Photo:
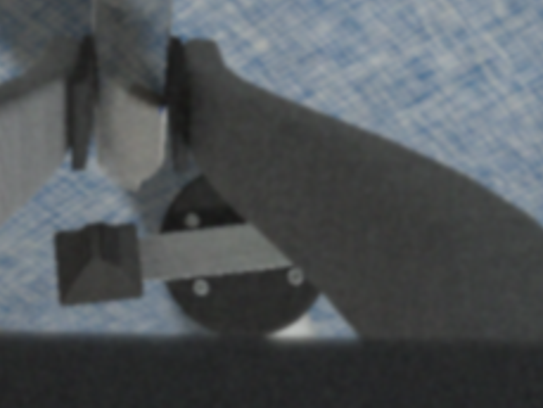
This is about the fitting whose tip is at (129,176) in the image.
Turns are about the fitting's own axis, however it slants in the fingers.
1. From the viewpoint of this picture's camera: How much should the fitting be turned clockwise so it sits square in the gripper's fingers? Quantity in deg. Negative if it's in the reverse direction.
-28.0
